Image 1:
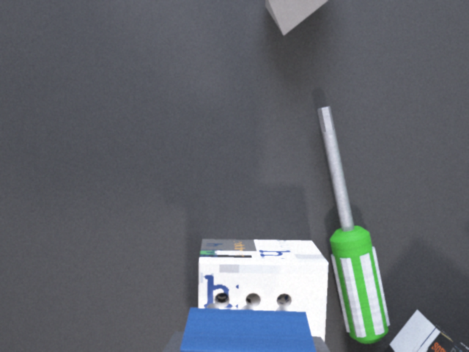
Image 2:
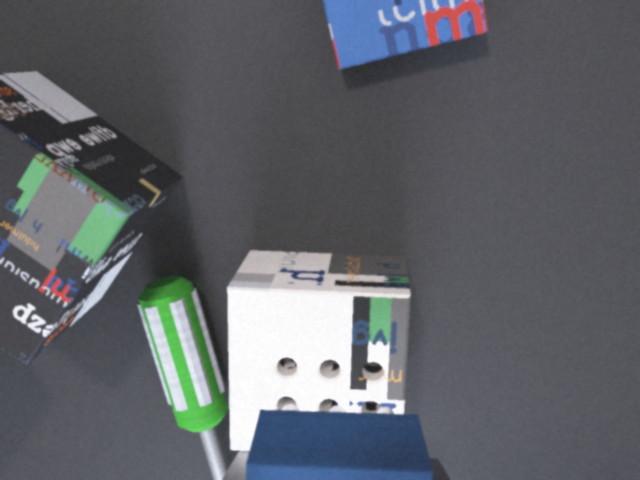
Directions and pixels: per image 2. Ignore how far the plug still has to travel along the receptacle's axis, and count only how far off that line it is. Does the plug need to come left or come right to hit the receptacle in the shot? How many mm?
Left, 3.6 mm

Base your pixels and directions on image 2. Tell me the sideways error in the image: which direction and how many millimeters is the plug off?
Right, 3.6 mm

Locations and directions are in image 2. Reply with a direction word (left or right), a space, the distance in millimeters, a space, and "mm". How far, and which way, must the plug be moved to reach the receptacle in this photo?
left 3.6 mm

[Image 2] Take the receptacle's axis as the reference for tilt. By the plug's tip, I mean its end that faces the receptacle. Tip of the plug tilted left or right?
Left

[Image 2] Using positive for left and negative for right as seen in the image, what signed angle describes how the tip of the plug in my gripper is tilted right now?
3°

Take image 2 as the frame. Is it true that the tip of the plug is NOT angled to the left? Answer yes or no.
no

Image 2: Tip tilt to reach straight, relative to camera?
5° toward the camera.

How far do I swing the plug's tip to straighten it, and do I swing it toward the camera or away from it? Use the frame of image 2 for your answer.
5°, toward the camera

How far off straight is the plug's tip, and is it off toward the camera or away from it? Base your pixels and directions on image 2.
5°, away from the camera

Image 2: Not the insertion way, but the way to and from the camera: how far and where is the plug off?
3.1 mm too far from the camera

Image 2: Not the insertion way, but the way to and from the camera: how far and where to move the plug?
3.1 mm closer to the camera

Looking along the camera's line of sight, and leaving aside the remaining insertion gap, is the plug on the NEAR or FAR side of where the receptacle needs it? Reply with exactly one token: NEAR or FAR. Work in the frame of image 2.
FAR
